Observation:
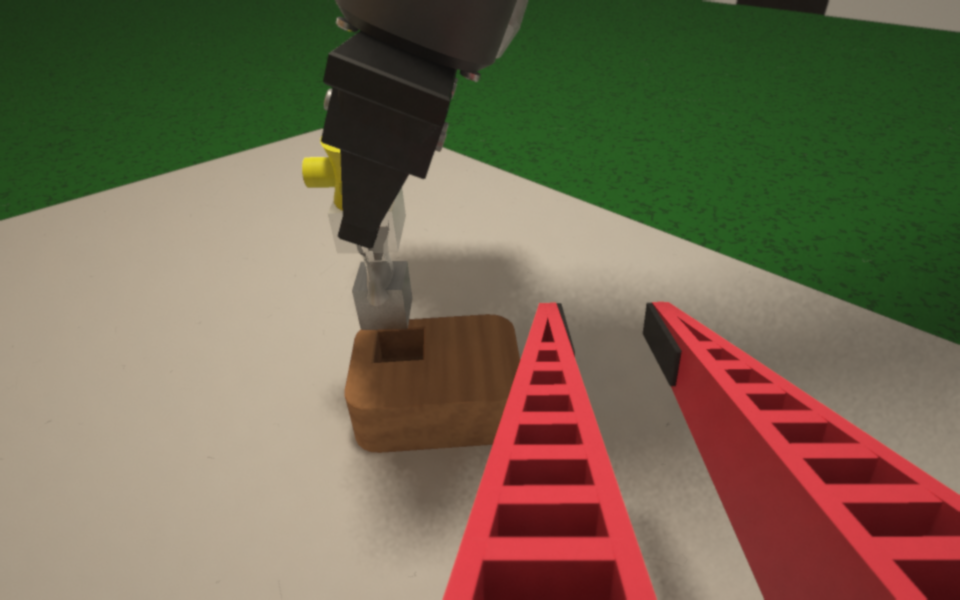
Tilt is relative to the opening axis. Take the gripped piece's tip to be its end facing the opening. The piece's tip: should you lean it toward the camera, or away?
toward
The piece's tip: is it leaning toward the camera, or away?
away
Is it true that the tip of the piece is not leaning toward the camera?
Yes
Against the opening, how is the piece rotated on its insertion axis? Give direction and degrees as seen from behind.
Clockwise 4°
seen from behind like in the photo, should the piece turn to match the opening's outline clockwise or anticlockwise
anticlockwise
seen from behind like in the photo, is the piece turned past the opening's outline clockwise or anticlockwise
clockwise
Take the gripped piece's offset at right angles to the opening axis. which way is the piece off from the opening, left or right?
left
